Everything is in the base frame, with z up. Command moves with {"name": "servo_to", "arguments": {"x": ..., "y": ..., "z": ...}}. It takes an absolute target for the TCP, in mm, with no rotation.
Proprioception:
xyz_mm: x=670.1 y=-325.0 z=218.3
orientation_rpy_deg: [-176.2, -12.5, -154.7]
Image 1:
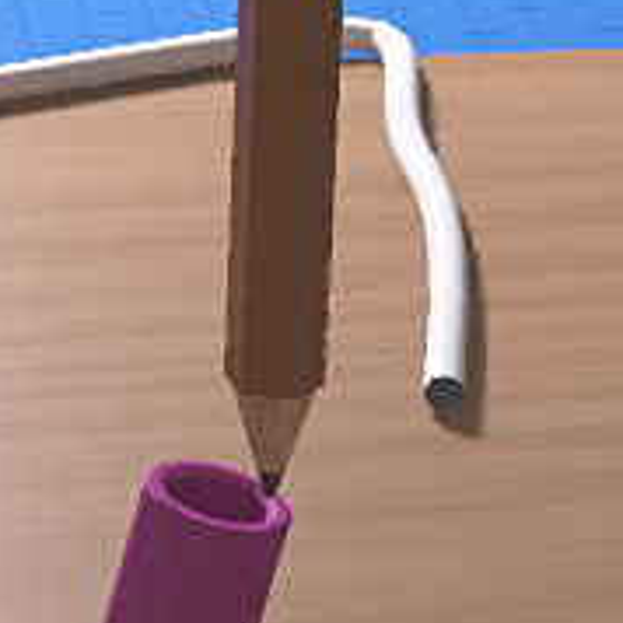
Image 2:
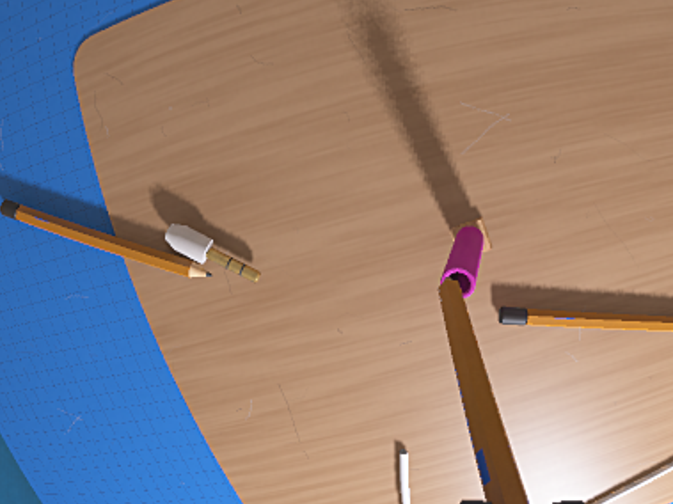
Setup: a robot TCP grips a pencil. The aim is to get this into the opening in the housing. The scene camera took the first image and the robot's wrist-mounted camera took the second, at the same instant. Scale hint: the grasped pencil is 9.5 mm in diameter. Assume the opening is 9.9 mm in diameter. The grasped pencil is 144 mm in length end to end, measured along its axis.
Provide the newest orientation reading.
[-176.2, -12.5, -154.7]
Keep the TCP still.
{"name": "servo_to", "arguments": {"x": 670.1, "y": -325.0, "z": 218.3}}
